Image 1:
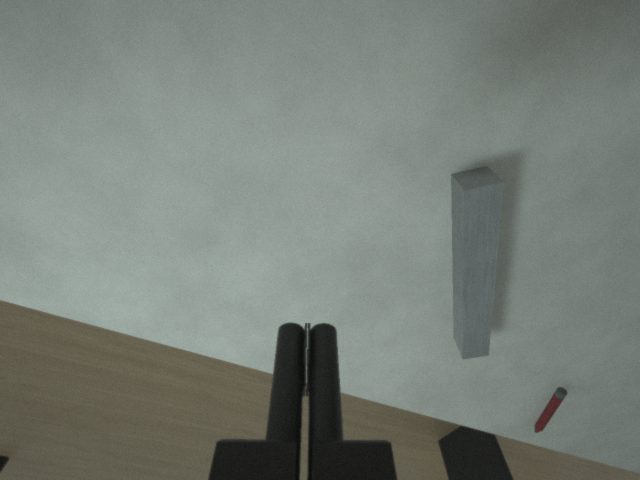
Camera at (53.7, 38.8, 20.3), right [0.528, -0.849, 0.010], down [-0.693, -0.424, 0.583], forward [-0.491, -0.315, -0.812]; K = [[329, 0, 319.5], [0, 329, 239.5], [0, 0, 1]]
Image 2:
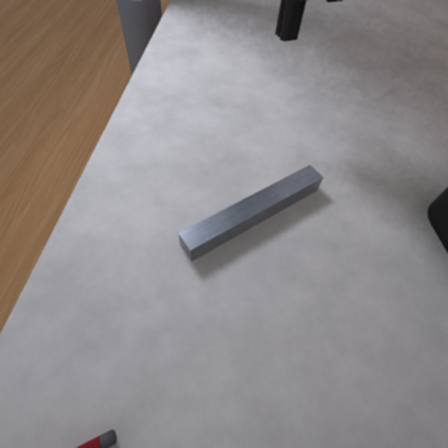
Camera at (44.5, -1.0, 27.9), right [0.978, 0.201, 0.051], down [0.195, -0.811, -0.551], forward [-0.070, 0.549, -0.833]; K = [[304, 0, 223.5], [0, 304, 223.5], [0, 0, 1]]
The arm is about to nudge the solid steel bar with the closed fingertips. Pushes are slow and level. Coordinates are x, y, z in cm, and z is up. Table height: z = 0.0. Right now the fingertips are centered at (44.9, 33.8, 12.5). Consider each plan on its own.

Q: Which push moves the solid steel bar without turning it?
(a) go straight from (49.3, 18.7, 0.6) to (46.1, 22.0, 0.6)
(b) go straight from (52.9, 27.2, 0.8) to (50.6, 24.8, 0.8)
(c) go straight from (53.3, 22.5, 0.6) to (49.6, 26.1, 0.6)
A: (b)
